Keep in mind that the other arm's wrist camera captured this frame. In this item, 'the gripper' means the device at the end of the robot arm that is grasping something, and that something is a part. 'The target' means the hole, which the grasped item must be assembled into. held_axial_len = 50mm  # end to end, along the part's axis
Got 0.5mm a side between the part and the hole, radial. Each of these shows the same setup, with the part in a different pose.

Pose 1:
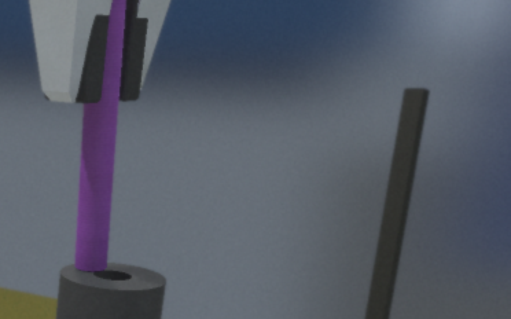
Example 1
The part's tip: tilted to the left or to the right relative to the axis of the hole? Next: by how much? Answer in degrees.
right, 2 degrees

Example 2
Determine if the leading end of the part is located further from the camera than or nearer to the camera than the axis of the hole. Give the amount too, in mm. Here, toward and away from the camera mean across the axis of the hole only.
further, 2 mm

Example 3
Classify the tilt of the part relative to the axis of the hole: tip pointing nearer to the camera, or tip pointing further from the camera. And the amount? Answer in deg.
further, 4 degrees

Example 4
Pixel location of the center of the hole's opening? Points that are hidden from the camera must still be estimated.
(112, 275)

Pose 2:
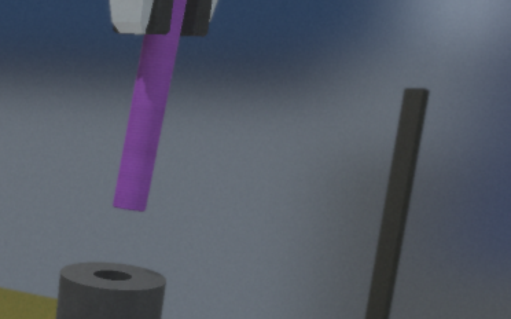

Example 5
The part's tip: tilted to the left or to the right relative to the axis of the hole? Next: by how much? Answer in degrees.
left, 4 degrees

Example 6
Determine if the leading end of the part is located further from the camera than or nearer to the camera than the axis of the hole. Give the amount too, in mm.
further, 3 mm

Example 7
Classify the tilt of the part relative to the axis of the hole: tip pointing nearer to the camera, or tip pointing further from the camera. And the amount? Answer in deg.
nearer, 8 degrees

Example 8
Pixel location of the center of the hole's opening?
(112, 275)

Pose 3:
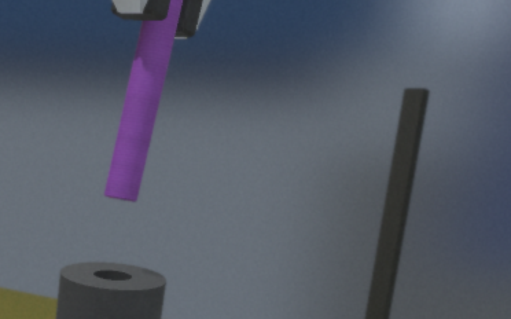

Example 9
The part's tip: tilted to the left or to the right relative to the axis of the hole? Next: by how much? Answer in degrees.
left, 6 degrees

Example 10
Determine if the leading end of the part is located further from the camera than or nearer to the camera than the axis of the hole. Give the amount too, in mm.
further, 2 mm

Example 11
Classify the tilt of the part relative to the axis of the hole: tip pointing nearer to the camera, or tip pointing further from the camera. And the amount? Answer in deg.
nearer, 11 degrees

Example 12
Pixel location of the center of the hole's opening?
(112, 275)

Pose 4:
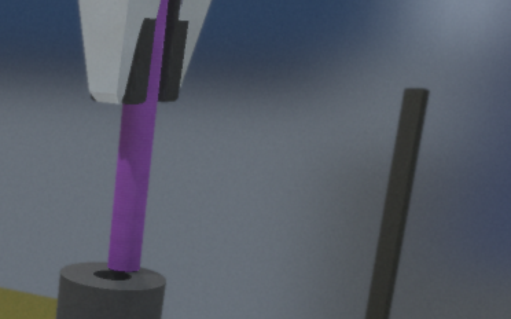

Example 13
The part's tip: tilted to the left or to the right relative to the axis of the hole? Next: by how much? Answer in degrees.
right, 1 degree

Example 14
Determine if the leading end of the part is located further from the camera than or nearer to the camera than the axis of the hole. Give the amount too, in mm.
further, 4 mm

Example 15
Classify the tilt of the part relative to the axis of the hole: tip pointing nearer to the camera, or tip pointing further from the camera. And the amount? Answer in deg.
nearer, 1 degree

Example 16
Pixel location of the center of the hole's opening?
(112, 275)

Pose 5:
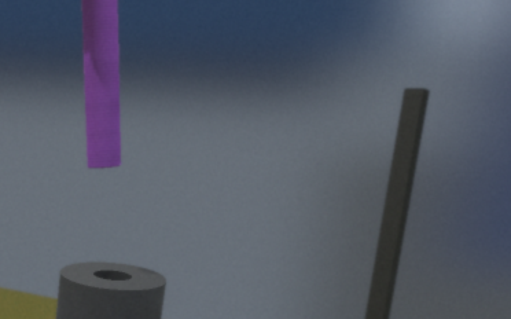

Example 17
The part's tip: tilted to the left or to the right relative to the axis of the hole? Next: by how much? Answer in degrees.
right, 8 degrees

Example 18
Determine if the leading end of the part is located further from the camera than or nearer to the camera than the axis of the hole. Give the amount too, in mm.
further, 2 mm

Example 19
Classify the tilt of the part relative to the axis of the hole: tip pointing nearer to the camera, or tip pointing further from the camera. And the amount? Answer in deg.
nearer, 4 degrees

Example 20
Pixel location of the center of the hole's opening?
(112, 275)

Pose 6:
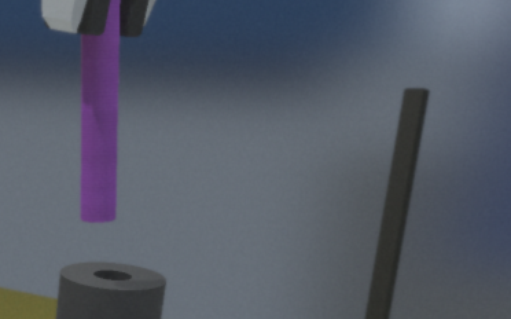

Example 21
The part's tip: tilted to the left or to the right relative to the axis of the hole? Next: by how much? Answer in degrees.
right, 5 degrees

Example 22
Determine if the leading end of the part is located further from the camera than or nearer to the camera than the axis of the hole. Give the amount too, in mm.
nearer, 7 mm

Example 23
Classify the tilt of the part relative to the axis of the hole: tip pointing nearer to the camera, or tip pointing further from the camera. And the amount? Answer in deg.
nearer, 2 degrees

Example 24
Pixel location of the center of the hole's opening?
(112, 275)
